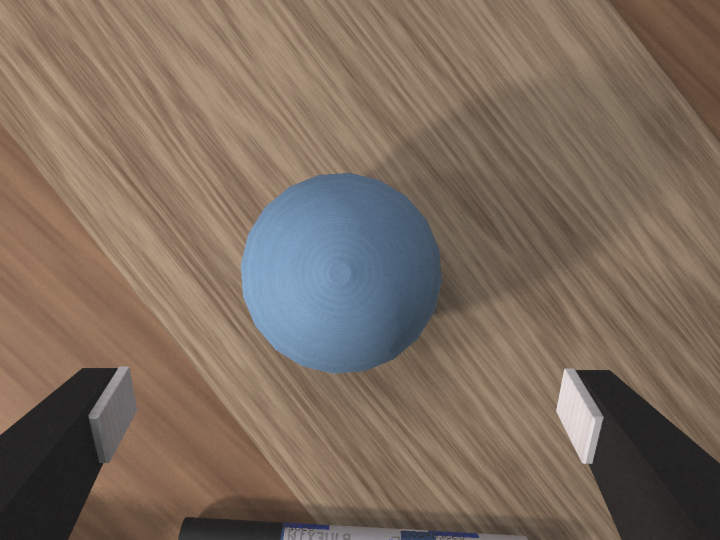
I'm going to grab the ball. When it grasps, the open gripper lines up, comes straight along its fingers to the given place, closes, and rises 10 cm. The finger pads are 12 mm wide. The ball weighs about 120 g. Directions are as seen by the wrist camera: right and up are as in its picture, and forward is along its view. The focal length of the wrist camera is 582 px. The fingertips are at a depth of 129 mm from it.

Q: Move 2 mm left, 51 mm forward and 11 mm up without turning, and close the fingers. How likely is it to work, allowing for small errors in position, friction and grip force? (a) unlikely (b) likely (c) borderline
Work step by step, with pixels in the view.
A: Open fingertips: (192, 317) and (497, 318)
Their height above the table: 66 mm
Way in: clear.
The fingers overlap it by 2 mm from their tips.
They meet a corner or a slope.
That's too steep for friction to hold.
Answer: a

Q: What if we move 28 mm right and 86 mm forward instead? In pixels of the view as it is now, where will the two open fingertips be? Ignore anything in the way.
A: (302, 340) and (556, 341)

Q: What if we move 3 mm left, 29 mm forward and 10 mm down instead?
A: (164, 404) and (510, 405)

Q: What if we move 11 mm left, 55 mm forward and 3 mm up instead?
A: (168, 342) and (465, 344)

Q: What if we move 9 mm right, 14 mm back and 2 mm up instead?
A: (154, 393) and (628, 394)

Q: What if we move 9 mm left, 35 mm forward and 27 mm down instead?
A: (150, 460) and (484, 460)

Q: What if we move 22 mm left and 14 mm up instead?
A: (36, 326) and (462, 328)

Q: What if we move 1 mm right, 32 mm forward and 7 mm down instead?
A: (183, 390) and (524, 391)
